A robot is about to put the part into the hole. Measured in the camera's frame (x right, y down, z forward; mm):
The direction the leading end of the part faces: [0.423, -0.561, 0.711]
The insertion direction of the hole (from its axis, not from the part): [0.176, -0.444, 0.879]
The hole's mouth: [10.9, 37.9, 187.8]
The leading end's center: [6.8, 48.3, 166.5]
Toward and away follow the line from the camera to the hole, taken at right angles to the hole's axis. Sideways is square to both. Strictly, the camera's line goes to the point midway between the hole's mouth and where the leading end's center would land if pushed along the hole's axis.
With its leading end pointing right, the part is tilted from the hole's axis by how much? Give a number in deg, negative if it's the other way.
14

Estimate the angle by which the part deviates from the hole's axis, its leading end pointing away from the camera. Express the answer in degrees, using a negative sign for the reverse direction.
-13

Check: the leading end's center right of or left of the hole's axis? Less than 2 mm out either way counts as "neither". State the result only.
neither
